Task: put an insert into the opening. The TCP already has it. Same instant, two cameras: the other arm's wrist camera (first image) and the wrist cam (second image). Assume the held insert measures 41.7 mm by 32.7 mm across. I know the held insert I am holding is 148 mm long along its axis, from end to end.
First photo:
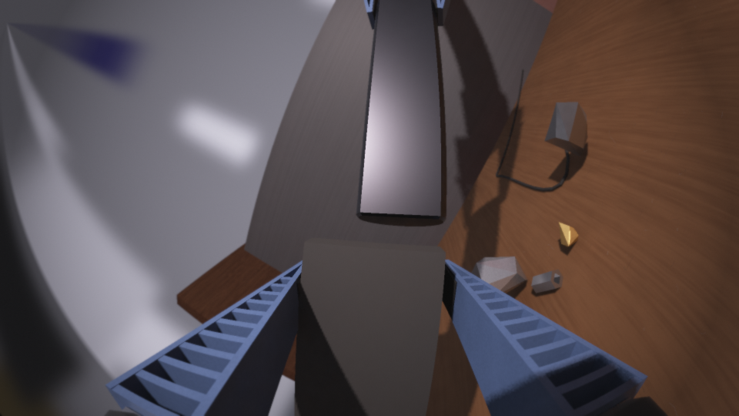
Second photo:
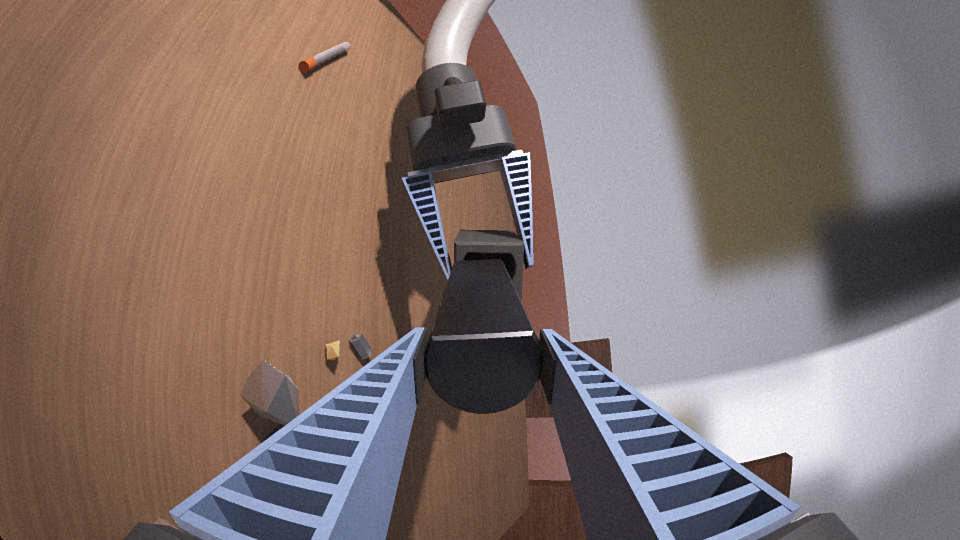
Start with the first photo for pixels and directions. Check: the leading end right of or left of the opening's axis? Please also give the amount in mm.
right, 8 mm

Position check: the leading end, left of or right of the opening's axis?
right

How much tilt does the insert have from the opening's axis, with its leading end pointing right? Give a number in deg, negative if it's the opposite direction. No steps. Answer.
1

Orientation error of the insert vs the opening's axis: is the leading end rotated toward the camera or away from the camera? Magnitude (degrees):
away, 1 degree
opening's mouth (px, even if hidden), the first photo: (380, 245)
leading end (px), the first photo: (400, 221)
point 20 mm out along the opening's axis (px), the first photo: (384, 202)
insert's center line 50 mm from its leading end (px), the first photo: (405, 124)
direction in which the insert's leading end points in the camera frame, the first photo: [-0.07, 0.98, -0.19]
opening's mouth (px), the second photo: (488, 268)
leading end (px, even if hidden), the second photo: (478, 275)
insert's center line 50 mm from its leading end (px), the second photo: (479, 292)
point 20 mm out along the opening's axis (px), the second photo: (489, 274)
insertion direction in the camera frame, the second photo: [-0.01, -0.20, 0.98]
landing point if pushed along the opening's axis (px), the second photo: (478, 271)
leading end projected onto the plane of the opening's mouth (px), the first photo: (399, 247)

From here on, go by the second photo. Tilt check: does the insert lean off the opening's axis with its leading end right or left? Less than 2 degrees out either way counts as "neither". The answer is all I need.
neither
